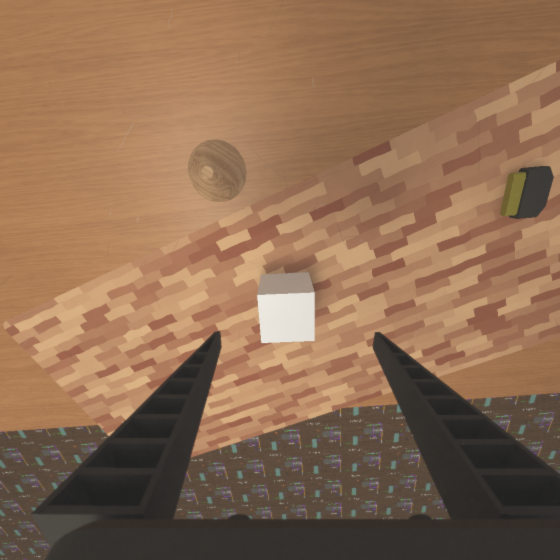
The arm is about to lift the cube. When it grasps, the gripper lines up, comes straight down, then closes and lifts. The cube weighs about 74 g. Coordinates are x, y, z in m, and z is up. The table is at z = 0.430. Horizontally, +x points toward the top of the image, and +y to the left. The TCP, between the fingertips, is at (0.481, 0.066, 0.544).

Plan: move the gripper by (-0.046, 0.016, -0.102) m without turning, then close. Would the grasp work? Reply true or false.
true
